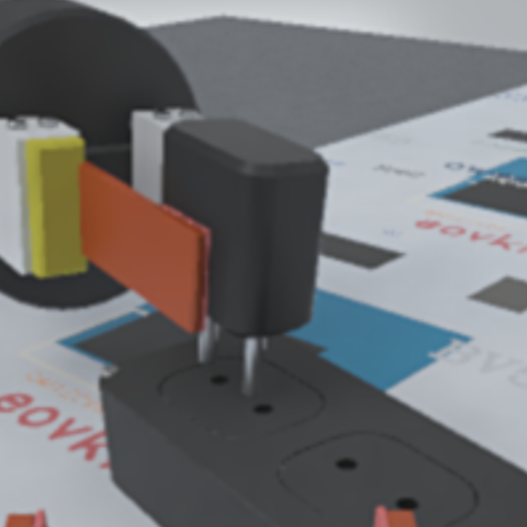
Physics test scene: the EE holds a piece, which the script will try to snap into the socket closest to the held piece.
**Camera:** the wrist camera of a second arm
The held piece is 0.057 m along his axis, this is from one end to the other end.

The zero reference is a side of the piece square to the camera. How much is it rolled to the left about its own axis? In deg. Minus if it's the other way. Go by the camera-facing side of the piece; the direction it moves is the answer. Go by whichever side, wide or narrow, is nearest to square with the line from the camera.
-36
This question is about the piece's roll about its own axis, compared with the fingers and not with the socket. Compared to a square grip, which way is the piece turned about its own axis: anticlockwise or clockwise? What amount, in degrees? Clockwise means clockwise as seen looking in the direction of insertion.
0 deg
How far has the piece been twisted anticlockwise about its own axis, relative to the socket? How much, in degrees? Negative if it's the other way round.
0
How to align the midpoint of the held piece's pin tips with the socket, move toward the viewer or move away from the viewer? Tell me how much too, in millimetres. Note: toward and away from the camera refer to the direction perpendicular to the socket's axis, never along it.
Toward, 4.7 mm
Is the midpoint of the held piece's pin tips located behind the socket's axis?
Yes
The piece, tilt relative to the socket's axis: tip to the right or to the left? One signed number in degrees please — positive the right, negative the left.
-6
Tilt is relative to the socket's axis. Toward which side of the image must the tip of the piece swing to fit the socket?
Right
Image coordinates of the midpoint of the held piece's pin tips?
(228, 377)
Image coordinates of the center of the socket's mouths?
(240, 394)
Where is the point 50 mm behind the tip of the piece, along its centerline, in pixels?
(242, 170)
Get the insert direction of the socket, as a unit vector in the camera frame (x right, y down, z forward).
[0.00, 0.83, 0.56]
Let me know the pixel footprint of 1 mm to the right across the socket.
4.1
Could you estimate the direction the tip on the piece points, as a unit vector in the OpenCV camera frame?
[-0.10, 0.83, 0.56]
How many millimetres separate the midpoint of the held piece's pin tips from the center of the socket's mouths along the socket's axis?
2.3 mm
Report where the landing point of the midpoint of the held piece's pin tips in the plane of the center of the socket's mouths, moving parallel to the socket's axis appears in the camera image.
(229, 385)
